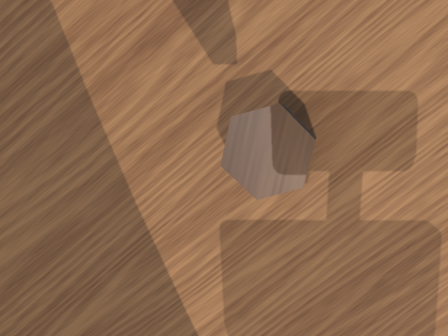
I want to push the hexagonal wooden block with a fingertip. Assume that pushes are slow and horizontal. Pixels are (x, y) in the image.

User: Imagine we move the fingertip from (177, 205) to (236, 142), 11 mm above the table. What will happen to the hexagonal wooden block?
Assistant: It slides, and turns clockwise by about 20° (seen from above).
